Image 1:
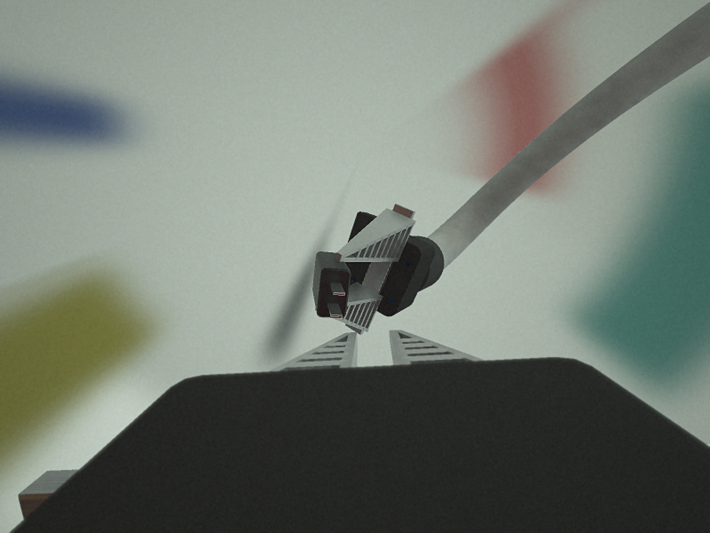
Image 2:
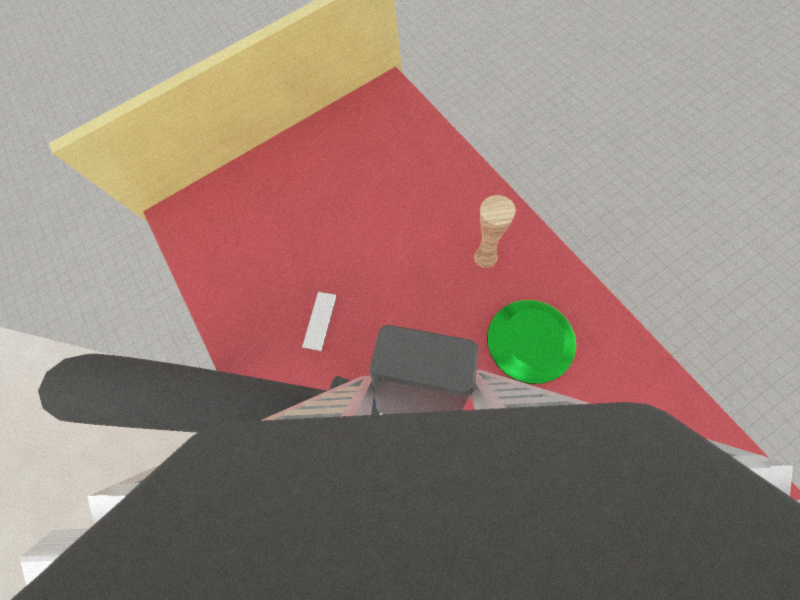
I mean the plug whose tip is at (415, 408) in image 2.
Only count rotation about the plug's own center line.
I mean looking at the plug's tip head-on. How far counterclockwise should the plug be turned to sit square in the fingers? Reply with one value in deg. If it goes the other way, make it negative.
-13
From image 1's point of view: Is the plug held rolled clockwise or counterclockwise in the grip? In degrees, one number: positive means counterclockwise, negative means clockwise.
13
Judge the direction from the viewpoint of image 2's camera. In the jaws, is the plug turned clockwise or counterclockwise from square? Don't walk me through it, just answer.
clockwise
